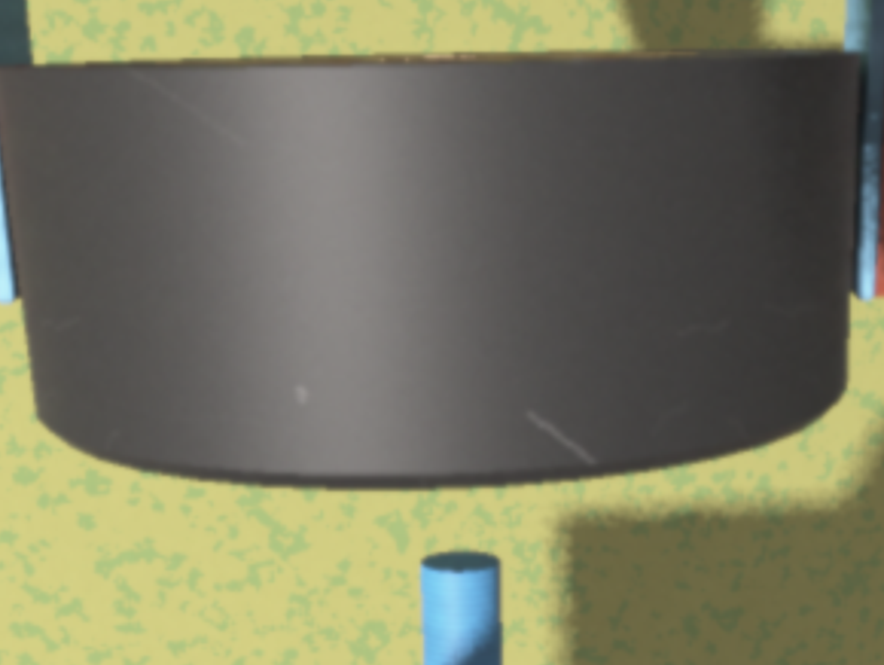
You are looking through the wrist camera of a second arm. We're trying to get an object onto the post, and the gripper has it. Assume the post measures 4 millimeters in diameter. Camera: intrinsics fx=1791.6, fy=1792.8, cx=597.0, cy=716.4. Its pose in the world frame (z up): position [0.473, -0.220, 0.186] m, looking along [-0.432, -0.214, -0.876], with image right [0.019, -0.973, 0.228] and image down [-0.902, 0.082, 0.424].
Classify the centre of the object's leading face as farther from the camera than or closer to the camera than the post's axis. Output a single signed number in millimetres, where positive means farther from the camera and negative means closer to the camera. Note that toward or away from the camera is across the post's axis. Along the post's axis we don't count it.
-3.2
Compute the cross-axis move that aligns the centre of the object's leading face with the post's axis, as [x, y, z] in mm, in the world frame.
[-0.3, -0.8, -3.1]
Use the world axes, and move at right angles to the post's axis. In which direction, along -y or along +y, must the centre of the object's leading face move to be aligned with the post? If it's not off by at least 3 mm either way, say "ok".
ok
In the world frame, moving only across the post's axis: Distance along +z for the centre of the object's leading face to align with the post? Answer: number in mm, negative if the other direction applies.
-3.1
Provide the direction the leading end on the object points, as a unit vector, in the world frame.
[-1.00, -0.02, 0.09]
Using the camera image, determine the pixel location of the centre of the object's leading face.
(448, 399)
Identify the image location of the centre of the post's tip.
(460, 561)
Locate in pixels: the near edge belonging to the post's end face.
(461, 572)
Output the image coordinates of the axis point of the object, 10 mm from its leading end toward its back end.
(437, 176)
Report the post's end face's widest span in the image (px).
81
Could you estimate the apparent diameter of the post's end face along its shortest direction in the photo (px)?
22
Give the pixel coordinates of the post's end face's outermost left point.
(420, 562)
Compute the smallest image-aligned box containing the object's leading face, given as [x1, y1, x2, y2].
[41, 336, 846, 496]
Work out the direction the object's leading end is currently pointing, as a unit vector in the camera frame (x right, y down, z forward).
[0.02, 0.93, 0.36]
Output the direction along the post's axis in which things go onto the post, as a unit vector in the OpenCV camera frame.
[0.00, 0.93, 0.36]
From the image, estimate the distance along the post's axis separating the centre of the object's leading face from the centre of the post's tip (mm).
8.7
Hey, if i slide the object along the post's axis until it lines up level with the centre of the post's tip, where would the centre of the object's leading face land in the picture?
(453, 579)
